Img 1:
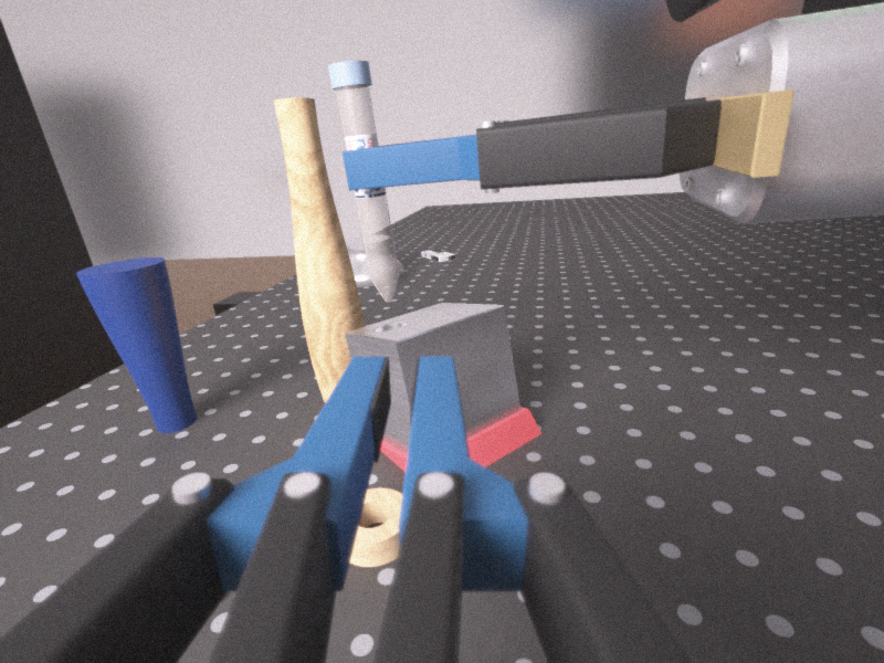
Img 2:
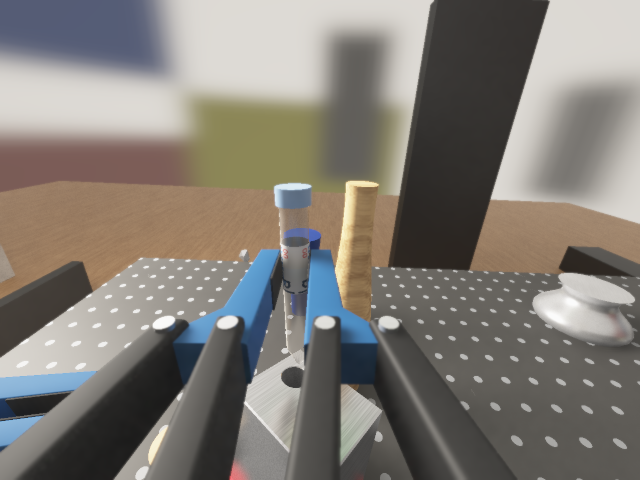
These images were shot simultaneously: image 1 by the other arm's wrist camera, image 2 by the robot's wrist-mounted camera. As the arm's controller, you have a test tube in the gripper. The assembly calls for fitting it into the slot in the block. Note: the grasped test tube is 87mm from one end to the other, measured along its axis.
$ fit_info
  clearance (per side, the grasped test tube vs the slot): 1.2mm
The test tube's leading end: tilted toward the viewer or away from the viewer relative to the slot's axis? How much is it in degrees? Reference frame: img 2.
7 degrees away
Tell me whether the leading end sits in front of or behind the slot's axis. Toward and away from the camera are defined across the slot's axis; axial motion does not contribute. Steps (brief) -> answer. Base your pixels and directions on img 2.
Img 2: leading end at [299, 361], slot at [295, 376]
Img 1: leading end at [389, 300], slot at [389, 326]
Let g be the gap along the axis, d the offset away from img 2's camera, and s the offset to the right in img 2
s ≈ 0.9 mm
In img 2 it looks 6.8 mm out along the axis: 0.74 g + 0.67 d = 6.8
In img 1 it looks 2.1 mm across the axis (right is positive): -0.91 d + 0.42 s = 2.1
Solving: g = 10.9 mm, d = -1.9 mm
So: In front
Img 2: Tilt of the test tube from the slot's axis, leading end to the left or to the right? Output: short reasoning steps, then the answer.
Leading end at [299, 361]
50 mm back along its center line: [296, 272]
If it were straight, that would be at [315, 268]
The difference has a component of 17.7 px to the left
At about 2.27 px/mm, that's 17.7 / 2.27 = 7.8 mm
Its back end leans asin(7.8 / 50) = 9° that way, so its leading end points to the right
So: Right
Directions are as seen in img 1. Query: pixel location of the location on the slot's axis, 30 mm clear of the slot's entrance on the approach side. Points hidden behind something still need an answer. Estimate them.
[374, 257]
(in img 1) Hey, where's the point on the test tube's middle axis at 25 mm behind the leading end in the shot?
[379, 242]
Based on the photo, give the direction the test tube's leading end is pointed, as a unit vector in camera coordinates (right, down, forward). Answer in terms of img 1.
[0.11, 0.90, 0.41]
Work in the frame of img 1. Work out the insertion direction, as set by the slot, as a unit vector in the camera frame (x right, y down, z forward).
[0.18, 0.95, 0.24]
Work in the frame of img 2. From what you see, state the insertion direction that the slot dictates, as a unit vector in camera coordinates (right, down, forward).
[-0.16, 0.95, 0.25]
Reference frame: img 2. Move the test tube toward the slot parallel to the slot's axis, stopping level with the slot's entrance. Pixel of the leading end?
[296, 379]
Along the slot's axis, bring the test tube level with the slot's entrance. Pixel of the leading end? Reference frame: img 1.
[394, 325]
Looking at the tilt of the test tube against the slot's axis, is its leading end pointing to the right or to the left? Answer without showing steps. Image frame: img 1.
Left
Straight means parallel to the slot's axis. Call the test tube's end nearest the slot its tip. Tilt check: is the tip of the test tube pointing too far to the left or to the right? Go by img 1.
left
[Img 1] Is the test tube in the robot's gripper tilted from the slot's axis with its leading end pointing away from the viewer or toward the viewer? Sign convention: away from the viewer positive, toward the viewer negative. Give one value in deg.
11
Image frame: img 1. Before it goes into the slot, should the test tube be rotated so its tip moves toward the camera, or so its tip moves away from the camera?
It should be rotated so its tip moves toward the camera.
